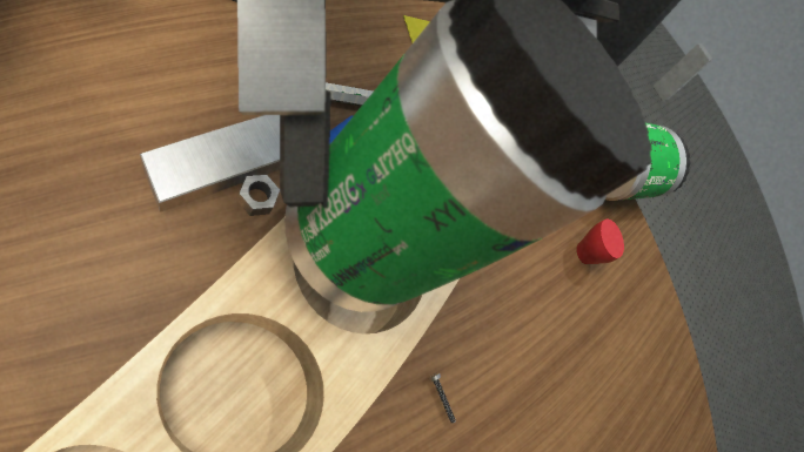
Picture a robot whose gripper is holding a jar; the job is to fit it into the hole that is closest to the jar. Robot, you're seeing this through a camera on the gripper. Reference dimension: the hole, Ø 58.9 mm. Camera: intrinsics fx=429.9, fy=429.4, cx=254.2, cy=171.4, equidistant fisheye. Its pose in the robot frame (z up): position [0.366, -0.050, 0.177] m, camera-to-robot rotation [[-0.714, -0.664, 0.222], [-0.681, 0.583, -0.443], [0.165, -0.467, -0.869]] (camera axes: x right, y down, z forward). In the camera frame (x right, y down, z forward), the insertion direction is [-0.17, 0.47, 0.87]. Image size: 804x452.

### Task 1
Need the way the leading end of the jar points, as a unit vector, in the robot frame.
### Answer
[0.08, 0.12, -0.99]
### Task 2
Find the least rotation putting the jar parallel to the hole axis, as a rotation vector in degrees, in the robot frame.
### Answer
[-7, 5, 0]
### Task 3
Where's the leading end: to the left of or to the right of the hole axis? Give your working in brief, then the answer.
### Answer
Leading end at (356, 235), hole at (363, 261)
Gap along the axis ≈ 18.1 mm
Pushed straight in, it lands at (339, 251)
Its miss has a component of 23.7 px to the left
Scale that way ≈ 2.32 px/mm
Offset = 23.7 / 2.32 = 10.2 mm
=> left
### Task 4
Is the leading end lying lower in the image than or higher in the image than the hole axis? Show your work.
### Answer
Leading end at (356, 235), hole at (363, 261)
Gap along the axis ≈ 18.1 mm
Pushed straight in, it lands at (339, 251)
Its miss has a component of 9.7 px toward the top of the picture
Scale that way ≈ 2.39 px/mm
Offset = 9.7 / 2.39 = 4.1 mm
=> higher
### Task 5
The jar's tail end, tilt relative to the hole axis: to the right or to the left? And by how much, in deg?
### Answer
right, 8°
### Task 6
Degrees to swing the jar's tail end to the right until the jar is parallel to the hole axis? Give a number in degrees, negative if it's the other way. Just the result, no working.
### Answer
-8
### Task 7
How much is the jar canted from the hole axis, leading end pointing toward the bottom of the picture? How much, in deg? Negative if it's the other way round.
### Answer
1
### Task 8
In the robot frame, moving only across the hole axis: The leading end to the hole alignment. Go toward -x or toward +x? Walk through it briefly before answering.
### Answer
Move to the right ≈ 10.3 mm, along [-0.72, -0.69, 0.00]
Move toward the bottom of the picture ≈ 4.1 mm, along [-0.69, 0.72, 0.00]
x: 10.3 × -0.72 + 4.1 × -0.69 = -10.2 mm
=> -x
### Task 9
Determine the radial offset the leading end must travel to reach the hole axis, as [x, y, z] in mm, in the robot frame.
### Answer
[-10.2, -4.1, 0.0]
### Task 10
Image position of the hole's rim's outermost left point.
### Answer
(292, 259)
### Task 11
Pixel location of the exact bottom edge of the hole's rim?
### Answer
(369, 333)
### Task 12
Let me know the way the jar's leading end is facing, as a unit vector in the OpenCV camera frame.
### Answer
[-0.30, 0.47, 0.83]
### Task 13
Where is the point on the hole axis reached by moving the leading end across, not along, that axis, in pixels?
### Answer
(383, 246)
